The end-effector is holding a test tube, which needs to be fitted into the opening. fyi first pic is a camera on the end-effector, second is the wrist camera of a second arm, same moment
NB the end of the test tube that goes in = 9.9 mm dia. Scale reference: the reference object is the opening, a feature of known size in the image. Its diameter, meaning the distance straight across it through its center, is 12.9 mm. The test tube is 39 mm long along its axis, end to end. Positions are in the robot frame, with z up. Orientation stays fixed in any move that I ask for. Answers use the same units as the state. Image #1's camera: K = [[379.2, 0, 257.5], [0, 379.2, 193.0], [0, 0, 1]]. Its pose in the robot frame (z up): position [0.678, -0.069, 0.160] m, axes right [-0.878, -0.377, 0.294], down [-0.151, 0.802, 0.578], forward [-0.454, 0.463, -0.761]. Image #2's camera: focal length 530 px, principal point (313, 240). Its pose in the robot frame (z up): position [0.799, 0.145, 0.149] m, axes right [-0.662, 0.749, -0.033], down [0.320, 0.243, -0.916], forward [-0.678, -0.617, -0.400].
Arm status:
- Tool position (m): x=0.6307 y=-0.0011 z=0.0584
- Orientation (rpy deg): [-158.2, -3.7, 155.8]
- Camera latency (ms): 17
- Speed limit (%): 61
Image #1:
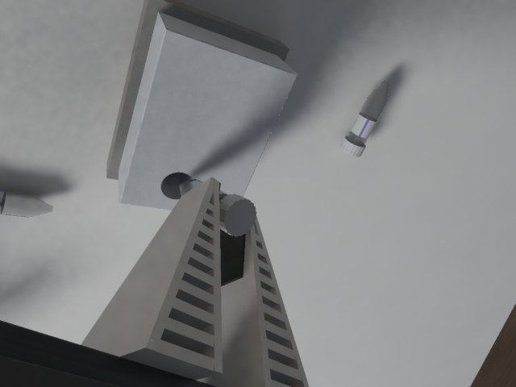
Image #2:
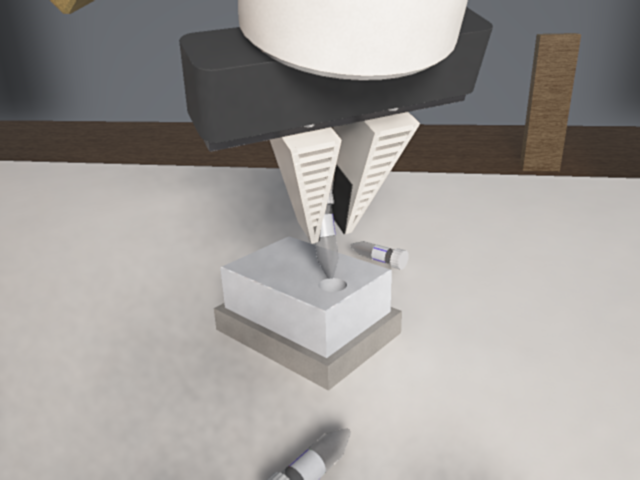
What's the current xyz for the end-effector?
x=0.6307 y=-0.0011 z=0.0584
